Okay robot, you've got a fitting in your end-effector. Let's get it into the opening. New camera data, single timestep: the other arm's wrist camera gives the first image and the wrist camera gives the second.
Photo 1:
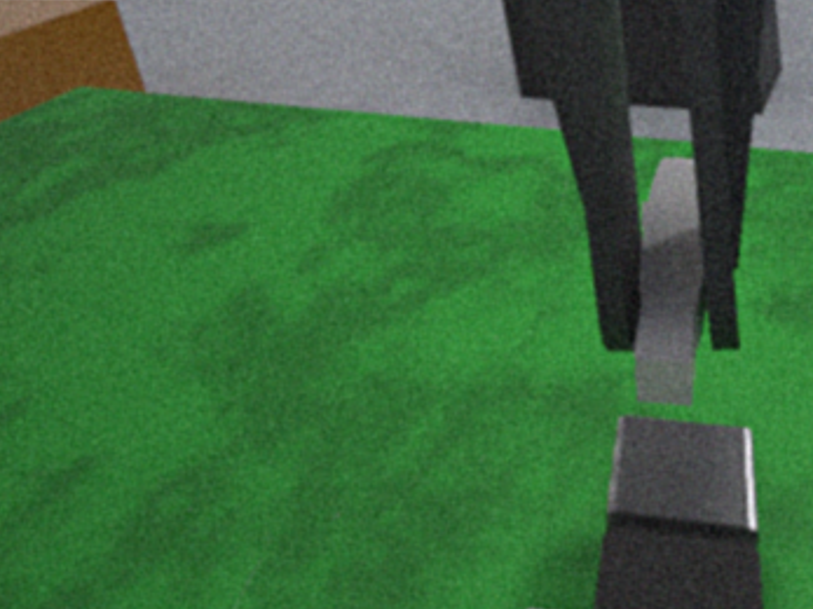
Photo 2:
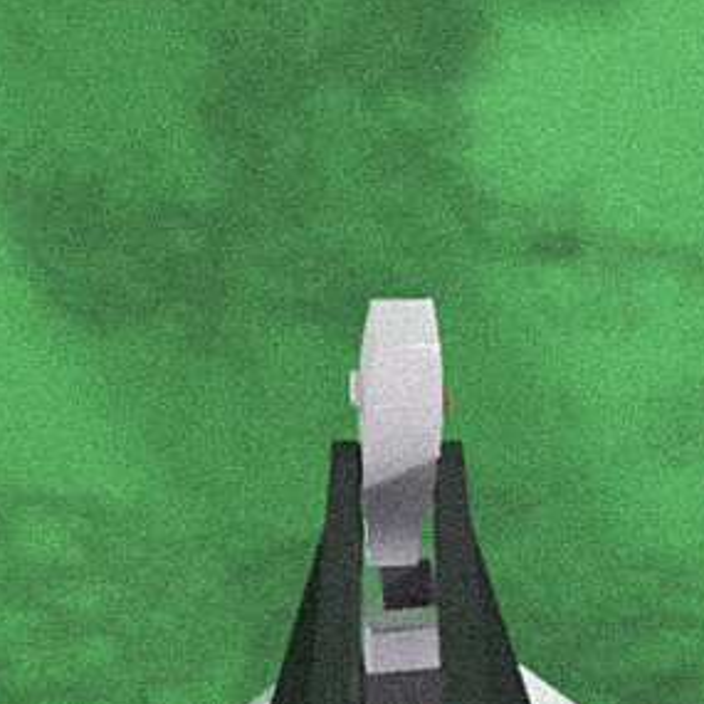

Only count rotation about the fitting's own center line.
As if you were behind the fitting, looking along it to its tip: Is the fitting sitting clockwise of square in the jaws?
No

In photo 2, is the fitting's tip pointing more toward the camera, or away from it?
Away

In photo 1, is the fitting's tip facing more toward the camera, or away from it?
Toward
